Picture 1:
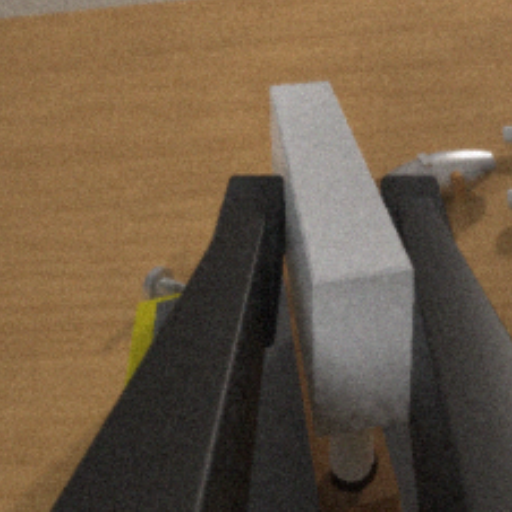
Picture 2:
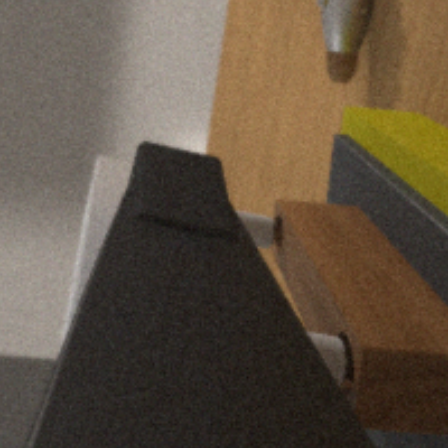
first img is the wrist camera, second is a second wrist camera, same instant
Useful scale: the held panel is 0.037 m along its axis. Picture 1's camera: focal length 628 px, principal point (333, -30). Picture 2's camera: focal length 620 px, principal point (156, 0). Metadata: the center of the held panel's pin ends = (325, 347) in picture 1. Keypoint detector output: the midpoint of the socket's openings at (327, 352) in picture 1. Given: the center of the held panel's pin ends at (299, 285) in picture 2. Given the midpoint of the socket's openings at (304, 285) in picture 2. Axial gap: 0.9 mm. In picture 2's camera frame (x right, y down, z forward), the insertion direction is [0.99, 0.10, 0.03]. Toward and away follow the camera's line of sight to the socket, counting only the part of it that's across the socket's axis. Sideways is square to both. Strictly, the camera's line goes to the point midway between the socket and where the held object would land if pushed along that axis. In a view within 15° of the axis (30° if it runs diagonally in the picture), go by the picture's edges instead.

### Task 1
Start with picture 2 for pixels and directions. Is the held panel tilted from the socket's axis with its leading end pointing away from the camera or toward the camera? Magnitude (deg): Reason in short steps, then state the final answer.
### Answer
If it were straight, the held panel would be seen about 75° from end-on
It's seen about 70° from end-on
Its back end leans 75 - 70 = 5° toward the camera, so its leading end points away from the camera
Answer: 5° away
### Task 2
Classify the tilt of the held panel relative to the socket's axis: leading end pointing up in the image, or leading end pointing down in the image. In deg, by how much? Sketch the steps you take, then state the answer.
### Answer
Leading end at (299, 285)
30 mm back along its center line: (122, 250)
If it were straight, that would be at (119, 269)
The difference has a component of 19.7 px up in the image
At about 6.62 px/mm, that's 19.7 / 6.62 = 3.0 mm
Its back end leans asin(3.0 / 30) = 6° that way, so its leading end points down in the image
Answer: 6° down
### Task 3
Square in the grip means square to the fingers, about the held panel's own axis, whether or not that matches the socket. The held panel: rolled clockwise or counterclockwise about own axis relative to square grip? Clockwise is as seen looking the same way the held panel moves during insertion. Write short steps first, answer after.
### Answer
Across its leading end, its midline runs from (295, 302) to (303, 269)
Square in the fingers, that would run from (294, 300) to (304, 271)
So it's rolled about 11° counterclockwise
Answer: Counterclockwise
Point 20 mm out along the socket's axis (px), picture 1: (310, 251)
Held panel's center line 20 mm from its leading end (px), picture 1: (324, 246)
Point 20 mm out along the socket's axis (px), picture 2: (184, 275)
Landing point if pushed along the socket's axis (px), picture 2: (304, 286)
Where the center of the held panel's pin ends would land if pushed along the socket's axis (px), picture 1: (326, 351)
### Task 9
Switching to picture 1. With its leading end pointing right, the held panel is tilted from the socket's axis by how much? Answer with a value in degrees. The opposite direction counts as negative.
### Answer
-7
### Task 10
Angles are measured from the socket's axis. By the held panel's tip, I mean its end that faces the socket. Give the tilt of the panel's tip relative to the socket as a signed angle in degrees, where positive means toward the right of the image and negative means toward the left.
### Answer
-7°
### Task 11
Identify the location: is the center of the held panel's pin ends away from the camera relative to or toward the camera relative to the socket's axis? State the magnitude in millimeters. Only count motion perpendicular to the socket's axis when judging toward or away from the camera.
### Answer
0.1 mm away
